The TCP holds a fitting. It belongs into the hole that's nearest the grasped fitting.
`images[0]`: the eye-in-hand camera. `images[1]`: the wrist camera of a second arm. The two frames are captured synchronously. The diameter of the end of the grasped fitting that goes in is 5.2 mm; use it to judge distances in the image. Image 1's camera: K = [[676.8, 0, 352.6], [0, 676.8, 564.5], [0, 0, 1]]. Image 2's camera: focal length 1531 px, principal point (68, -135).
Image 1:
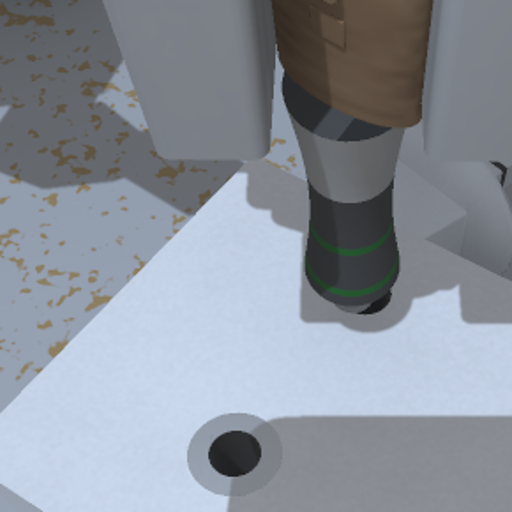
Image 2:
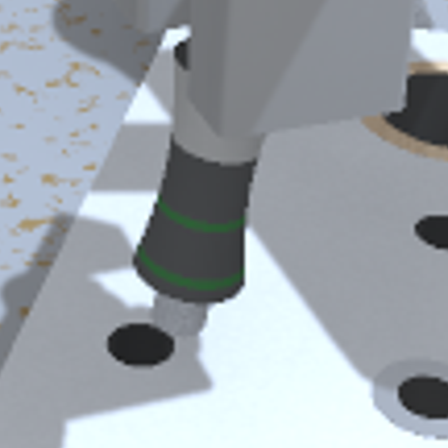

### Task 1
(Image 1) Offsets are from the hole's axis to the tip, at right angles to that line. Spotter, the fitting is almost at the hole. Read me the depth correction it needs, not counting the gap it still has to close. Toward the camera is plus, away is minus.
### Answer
-3 mm
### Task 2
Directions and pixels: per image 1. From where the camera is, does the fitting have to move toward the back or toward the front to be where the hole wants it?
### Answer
back
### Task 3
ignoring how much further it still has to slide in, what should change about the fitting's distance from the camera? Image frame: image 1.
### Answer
make it farther
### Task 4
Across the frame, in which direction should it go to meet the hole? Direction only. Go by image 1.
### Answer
right
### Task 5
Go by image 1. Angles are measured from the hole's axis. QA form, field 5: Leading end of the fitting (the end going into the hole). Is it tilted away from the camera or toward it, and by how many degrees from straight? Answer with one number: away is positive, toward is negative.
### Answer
9°
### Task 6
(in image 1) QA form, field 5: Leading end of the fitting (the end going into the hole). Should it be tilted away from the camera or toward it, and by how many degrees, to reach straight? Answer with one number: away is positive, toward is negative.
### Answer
-9°
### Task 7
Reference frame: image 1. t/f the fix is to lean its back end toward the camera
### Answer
false
